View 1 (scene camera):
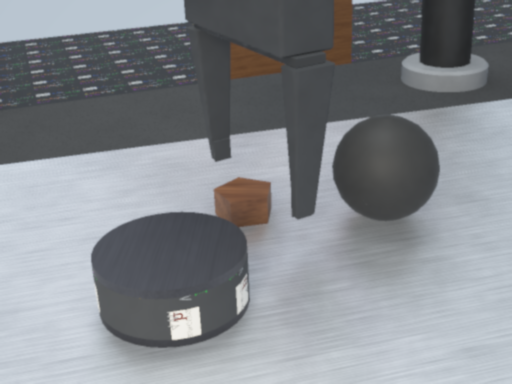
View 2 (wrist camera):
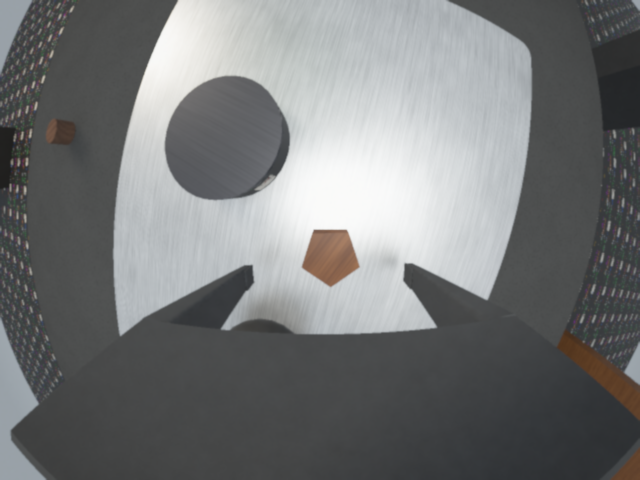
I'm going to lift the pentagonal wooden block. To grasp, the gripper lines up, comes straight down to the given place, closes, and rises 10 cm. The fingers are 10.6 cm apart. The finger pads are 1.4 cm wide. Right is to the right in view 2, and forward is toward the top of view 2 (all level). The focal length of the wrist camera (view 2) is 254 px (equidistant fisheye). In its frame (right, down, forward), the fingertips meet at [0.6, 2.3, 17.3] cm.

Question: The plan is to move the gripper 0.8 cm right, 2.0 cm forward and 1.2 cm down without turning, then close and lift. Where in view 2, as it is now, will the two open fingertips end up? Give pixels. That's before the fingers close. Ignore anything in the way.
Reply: [266, 242] and [410, 240]

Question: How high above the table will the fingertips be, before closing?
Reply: 0.9 cm

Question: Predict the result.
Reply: It's held firmly, and lifts cleanly.
